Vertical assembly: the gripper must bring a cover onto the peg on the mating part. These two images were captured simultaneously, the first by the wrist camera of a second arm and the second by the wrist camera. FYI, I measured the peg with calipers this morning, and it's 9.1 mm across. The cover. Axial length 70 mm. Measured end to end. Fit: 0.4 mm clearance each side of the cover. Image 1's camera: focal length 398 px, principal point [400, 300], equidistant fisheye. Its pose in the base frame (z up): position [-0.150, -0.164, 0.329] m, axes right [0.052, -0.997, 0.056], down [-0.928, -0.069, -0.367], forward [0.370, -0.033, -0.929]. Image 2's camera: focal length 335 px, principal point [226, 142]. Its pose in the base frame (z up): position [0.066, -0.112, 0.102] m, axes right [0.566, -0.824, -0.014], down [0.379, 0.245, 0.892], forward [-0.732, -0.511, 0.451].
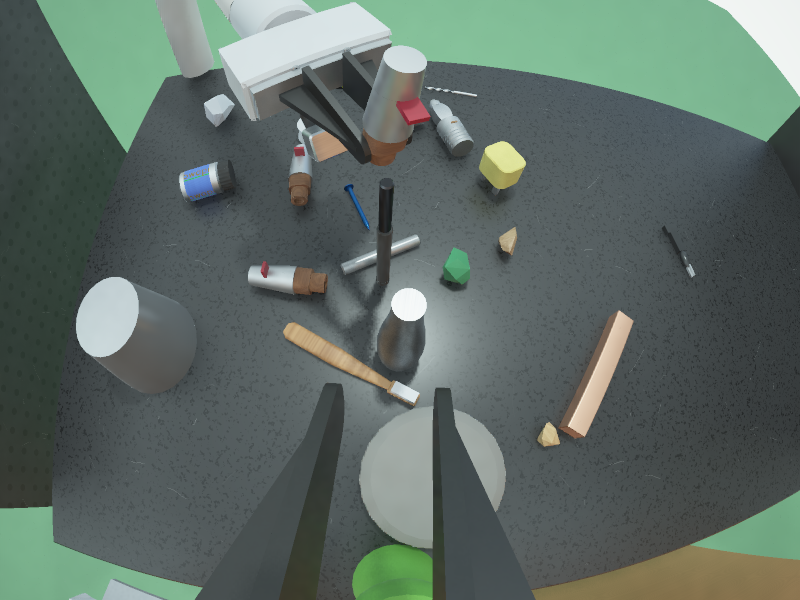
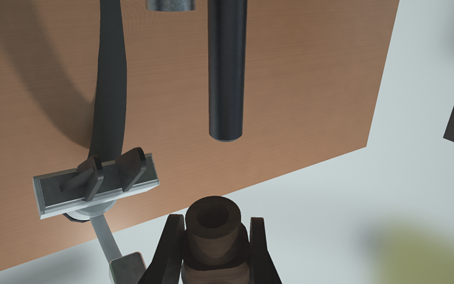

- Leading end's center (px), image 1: [380, 153]
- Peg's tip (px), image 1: [386, 182]
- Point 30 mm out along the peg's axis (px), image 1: [388, 148]
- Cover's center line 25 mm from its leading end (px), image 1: [387, 125]
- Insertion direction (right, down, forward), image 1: [-0.06, 0.37, 0.93]
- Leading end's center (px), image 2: [212, 215]
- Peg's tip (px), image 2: [225, 136]
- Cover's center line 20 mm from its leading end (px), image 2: [216, 256]
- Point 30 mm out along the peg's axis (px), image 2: [224, 223]
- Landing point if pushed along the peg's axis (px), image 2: [212, 140]
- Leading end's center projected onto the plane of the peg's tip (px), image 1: [379, 181]
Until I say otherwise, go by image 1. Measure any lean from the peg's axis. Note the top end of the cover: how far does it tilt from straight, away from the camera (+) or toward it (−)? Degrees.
-6°
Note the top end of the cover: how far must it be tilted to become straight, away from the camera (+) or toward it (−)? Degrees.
6°
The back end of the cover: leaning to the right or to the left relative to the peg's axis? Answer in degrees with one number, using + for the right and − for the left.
7
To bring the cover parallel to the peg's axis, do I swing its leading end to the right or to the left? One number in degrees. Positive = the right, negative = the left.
7
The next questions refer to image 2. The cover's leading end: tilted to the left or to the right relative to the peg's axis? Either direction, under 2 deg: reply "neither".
Left
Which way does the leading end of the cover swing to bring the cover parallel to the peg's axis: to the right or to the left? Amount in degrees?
3 deg right
